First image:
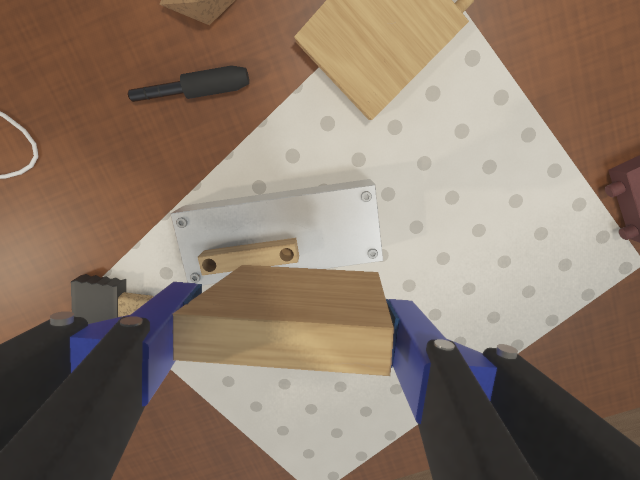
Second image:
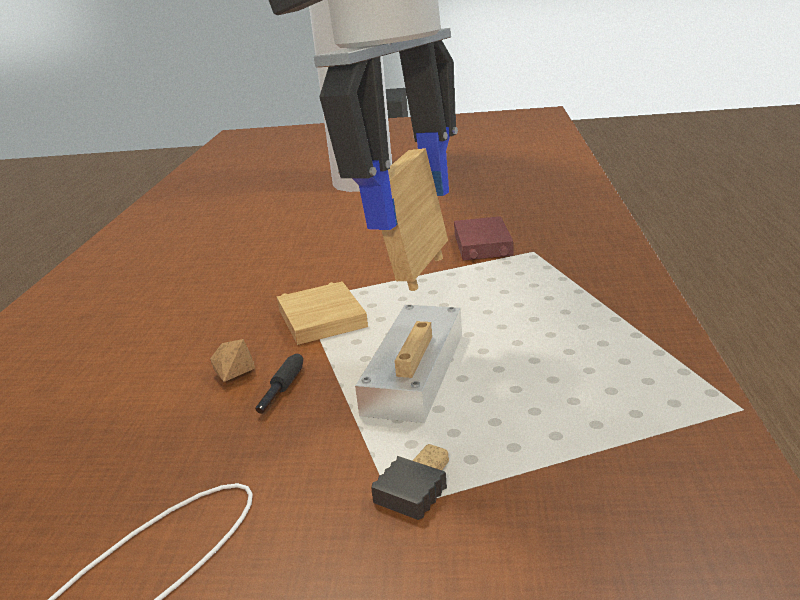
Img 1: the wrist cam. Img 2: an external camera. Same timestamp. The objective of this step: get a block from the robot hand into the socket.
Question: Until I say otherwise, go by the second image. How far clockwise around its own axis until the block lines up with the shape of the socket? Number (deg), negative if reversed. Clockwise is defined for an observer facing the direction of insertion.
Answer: -10

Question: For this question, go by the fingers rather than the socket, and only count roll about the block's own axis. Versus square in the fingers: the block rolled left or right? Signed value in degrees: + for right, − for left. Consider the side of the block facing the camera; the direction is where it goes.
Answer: 3

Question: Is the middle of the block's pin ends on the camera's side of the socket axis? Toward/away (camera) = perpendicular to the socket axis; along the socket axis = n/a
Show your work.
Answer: The second image: tip at [426, 273], socket at [413, 340]
The first image: tip at [311, 277], socket at [247, 260]
Let g be the gap along the axis, d the offset away from the second image's camera, and s the offset to the right in the second image
s ≈ 12.1 mm
In the second image it looks 42.7 mm out along the axis: 0.87 g + 0.49 d - 0.01 s = 42.7
In the first image it looks -5.8 mm out along the axis: 0.36 g - 0.76 d + 0.54 s = -5.8
Solving: g = 31.6 mm, d = 31.2 mm
Answer: no

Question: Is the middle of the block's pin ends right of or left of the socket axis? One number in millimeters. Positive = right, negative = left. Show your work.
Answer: Tip at [426, 273], socket at [413, 340]
Gap along the axis ≈ 31.4 mm
Pushed straight in, it lands at [430, 315]
Its miss has a component of 18.3 px right
Scale that way ≈ 1.52 px/mm
Offset = 18.3 / 1.52 = 12.0 mm
Answer: 12.0

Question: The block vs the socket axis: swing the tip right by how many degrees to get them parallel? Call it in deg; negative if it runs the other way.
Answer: -10

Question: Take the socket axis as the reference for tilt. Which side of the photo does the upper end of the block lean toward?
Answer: The left.

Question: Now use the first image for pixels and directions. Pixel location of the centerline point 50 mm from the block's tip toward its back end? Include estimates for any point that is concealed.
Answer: [294, 313]

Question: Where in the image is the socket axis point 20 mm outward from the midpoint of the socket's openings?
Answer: [240, 273]

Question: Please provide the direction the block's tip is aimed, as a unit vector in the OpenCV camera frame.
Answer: [0.09, -0.13, 0.99]

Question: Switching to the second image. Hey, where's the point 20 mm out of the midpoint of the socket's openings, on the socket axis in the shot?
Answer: [411, 312]

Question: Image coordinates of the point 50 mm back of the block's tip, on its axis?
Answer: [408, 204]

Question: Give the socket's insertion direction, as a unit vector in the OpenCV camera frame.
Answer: [0.09, 0.89, 0.44]

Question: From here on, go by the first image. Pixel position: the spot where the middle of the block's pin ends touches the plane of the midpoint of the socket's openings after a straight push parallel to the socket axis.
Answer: [312, 255]
